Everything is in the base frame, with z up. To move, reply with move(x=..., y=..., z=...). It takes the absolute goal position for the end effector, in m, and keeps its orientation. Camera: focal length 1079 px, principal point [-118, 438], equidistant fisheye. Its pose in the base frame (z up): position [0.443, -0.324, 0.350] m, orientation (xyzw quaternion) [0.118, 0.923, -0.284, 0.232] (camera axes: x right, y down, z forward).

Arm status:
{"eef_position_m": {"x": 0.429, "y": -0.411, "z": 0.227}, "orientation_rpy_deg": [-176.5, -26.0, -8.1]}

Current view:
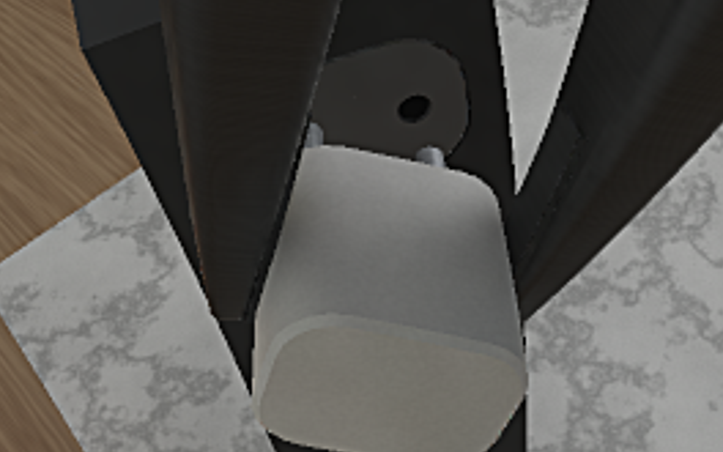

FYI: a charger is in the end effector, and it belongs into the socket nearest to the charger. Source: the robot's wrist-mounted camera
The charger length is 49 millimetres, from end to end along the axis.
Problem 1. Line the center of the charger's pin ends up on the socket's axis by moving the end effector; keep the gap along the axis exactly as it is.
move(x=0.429, y=-0.411, z=0.221)
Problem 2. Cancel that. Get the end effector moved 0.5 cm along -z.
move(x=0.429, y=-0.411, z=0.222)
